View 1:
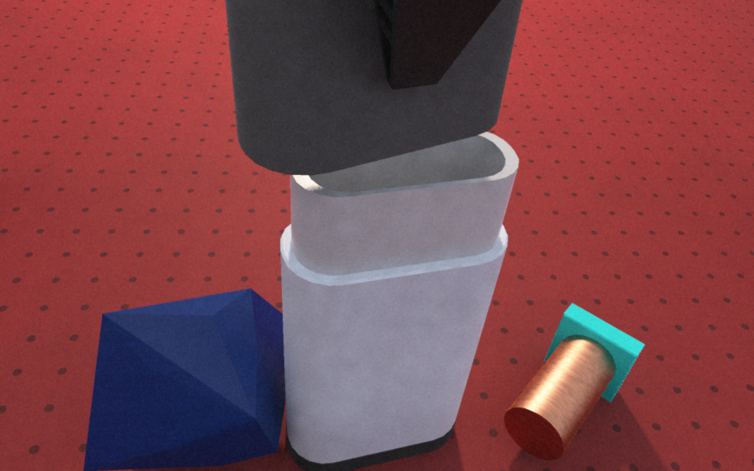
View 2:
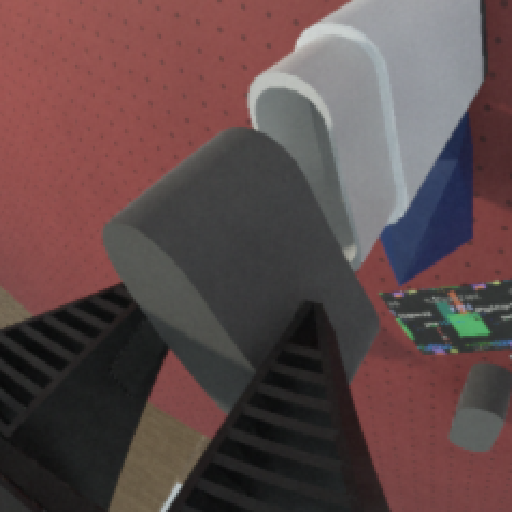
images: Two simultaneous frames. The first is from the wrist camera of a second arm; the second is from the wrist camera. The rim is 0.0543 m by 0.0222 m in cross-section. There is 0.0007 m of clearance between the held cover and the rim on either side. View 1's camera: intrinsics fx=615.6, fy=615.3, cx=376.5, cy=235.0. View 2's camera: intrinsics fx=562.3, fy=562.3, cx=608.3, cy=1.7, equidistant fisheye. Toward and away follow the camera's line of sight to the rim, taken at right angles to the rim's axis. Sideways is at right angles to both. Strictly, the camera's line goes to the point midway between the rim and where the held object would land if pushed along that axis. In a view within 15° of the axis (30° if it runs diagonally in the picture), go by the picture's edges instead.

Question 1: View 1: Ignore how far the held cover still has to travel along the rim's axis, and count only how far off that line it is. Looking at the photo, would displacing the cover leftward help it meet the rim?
No

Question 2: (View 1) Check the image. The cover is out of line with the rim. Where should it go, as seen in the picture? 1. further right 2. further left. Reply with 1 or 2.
1

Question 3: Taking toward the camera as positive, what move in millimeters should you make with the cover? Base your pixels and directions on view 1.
-4.2 mm

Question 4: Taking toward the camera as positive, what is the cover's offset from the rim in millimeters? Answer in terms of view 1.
4.2 mm

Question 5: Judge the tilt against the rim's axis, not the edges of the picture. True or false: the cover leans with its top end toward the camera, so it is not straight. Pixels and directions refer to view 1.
False

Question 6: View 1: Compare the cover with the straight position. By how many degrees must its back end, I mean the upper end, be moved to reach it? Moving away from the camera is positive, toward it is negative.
-2°

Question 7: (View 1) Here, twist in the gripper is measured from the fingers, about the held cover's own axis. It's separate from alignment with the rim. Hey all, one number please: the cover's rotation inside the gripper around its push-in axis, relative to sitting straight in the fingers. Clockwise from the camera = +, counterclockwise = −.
-13°

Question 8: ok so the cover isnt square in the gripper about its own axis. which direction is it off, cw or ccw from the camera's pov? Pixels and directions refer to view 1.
ccw

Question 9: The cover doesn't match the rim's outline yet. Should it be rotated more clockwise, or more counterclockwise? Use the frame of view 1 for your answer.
It should be rotated more clockwise.

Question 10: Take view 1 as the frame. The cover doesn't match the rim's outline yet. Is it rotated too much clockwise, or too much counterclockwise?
It's rotated too much counterclockwise.
